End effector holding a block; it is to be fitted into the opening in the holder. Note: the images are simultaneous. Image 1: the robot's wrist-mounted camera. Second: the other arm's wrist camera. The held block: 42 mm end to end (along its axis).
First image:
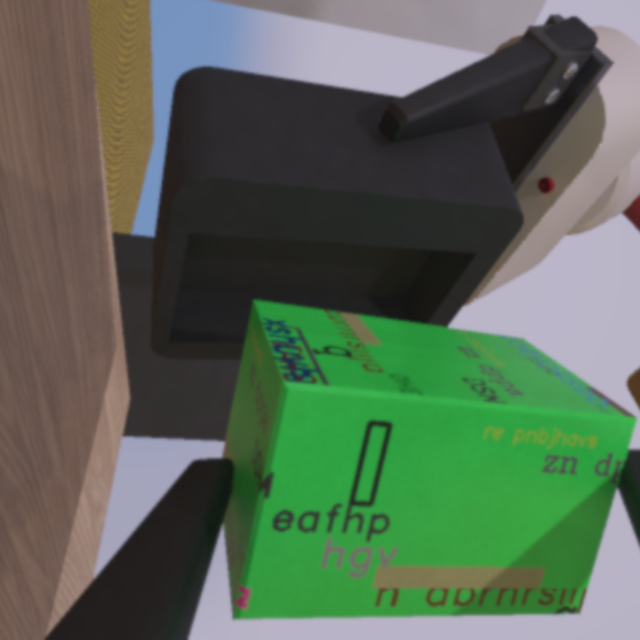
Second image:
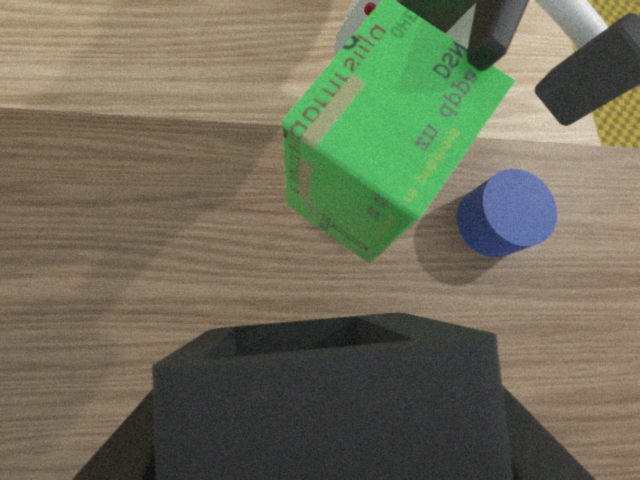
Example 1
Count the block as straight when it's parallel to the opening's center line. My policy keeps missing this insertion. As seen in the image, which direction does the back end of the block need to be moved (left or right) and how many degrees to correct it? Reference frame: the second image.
Left, 40 degrees
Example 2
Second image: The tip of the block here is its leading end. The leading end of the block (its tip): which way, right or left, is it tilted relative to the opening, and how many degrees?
Left, 40°
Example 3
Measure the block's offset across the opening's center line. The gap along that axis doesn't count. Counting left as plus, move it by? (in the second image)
12 mm
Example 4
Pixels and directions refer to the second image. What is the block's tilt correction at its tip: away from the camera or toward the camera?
The tip needs 10° away from the camera.
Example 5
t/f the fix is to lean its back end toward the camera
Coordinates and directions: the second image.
true
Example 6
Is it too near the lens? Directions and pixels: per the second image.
Yes
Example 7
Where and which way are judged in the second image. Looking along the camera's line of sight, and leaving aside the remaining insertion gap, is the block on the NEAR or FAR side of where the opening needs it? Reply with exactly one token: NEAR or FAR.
NEAR
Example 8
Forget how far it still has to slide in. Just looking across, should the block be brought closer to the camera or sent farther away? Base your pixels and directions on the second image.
farther away
